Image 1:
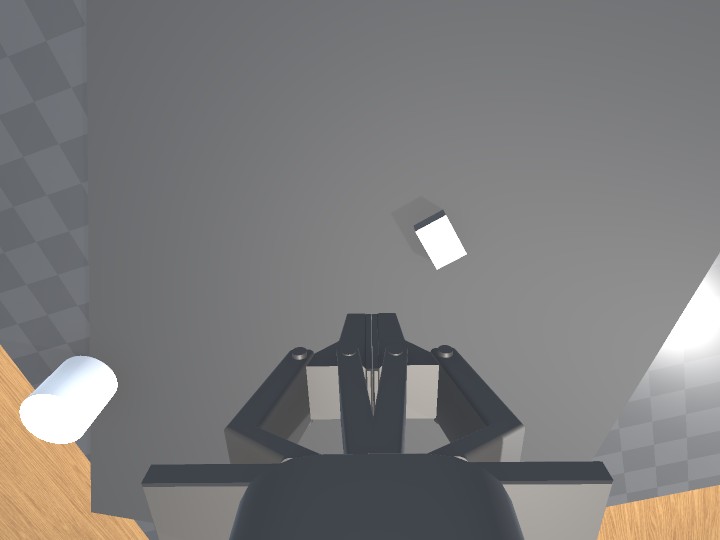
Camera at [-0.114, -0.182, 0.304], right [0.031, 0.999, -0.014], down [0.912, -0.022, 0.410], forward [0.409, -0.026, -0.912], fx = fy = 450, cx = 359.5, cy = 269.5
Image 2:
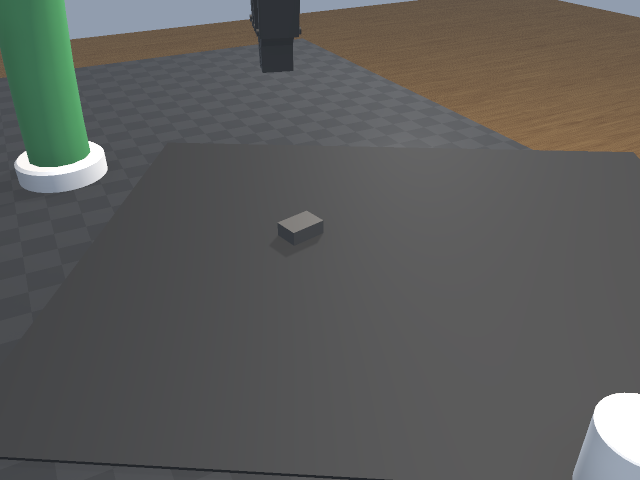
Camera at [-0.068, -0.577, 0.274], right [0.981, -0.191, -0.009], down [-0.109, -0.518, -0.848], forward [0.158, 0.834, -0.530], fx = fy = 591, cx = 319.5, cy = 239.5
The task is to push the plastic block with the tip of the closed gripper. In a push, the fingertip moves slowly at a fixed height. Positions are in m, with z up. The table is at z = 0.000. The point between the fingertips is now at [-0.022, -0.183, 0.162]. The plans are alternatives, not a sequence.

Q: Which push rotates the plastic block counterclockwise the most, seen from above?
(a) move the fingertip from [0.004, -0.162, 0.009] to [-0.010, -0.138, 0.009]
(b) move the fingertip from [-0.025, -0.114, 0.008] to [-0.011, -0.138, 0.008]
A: (b)

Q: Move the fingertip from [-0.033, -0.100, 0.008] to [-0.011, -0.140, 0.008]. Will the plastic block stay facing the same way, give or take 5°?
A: No.

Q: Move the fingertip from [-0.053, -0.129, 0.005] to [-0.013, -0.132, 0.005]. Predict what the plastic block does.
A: It slides along with almost no turn.

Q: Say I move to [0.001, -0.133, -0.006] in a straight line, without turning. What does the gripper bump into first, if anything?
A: The plastic block

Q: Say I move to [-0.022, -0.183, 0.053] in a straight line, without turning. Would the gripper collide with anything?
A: No.
